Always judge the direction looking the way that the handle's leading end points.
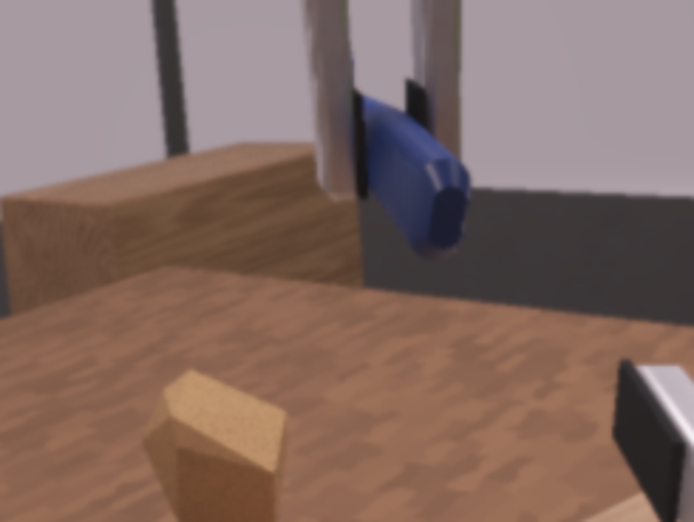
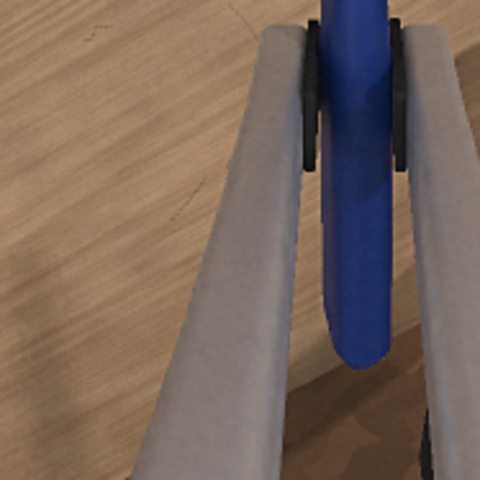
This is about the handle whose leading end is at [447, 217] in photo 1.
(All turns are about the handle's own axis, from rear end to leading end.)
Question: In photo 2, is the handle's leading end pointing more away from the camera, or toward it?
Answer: away
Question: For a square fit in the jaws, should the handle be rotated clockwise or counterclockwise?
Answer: clockwise
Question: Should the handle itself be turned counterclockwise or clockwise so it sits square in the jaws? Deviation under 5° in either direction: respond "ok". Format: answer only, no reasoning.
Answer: clockwise
